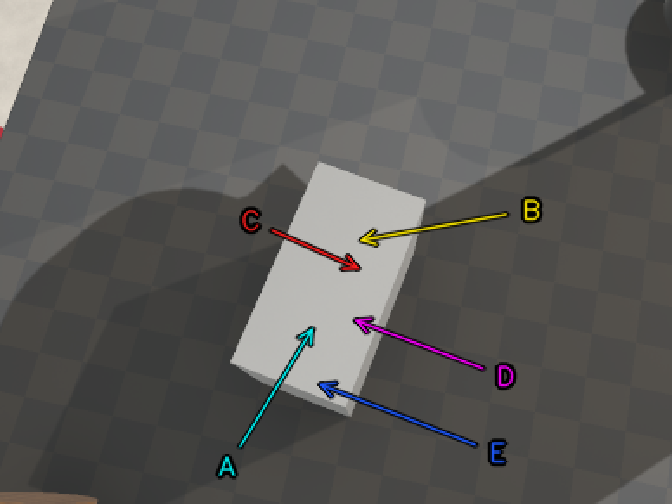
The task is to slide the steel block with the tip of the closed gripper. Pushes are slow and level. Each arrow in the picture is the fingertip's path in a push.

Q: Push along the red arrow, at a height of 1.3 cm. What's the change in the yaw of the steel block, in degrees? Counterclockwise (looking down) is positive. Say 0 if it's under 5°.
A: -34
